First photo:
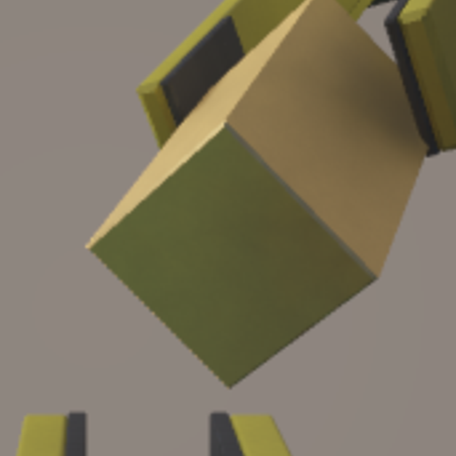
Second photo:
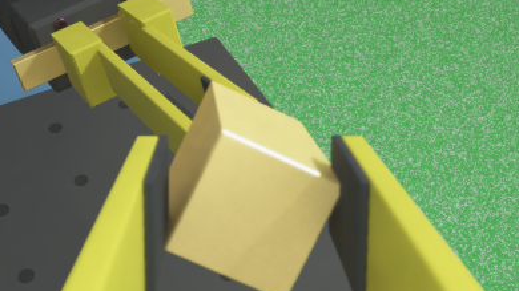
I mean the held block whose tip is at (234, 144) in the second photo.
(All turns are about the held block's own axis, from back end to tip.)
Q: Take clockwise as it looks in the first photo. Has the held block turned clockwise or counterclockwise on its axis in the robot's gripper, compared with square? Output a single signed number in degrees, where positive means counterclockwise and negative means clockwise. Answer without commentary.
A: +26
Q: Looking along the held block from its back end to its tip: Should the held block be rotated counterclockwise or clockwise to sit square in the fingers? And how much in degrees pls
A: Counterclockwise, 26°
